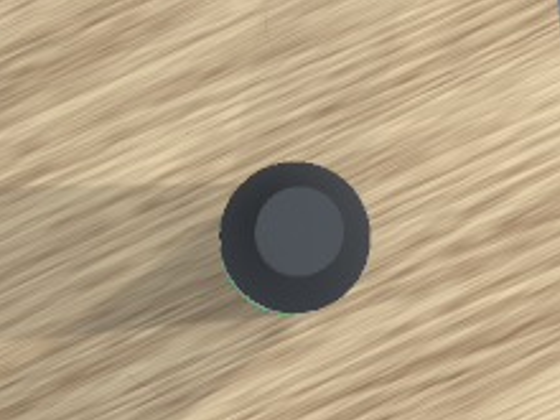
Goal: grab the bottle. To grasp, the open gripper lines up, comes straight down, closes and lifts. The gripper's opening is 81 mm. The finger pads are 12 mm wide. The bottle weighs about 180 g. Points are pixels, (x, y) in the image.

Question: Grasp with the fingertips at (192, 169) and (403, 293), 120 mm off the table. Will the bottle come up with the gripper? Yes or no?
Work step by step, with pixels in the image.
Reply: Way in: clear.
The fingers overlap it by 28 mm from their tips.
Width at the pads: 31 mm
Once gripped, the pads press on it about 30° from head-on.
Weight: about 180 g
Center of mass: (291, 241), 1 mm horizontally from the middle of where it's gripped
The pads can hold that.
Answer: Yes
